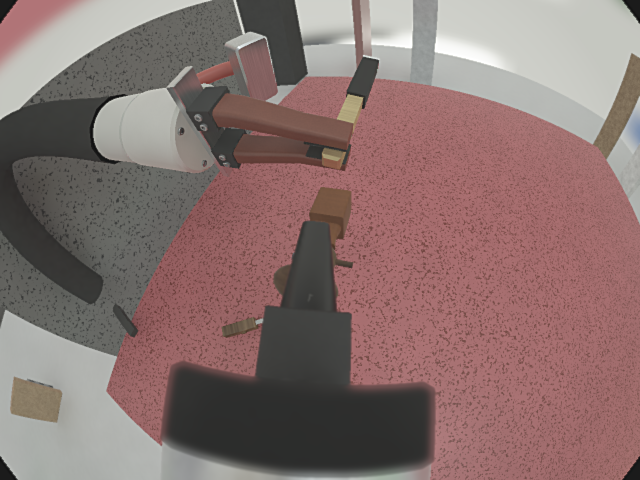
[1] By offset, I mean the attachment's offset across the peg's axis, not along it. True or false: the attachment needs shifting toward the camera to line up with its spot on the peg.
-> False
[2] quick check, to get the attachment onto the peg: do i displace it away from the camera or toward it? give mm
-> away from the camera, 2.0 mm
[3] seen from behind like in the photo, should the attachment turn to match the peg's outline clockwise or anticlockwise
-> clockwise
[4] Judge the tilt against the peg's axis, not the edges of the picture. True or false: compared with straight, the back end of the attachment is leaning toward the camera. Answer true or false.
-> true
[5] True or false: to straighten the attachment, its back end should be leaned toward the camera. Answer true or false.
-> false
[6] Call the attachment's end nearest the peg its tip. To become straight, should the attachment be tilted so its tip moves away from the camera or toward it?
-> It should be tilted so its tip moves toward the camera.
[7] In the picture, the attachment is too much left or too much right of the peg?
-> Too much right
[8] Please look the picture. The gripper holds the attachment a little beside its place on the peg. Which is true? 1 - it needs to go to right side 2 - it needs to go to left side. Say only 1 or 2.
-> 2
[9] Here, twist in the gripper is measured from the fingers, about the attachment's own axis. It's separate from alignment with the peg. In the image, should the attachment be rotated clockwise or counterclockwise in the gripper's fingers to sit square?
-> clockwise
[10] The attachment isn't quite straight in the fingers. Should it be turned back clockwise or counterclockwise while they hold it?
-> It should be turned back clockwise, 9 degrees.
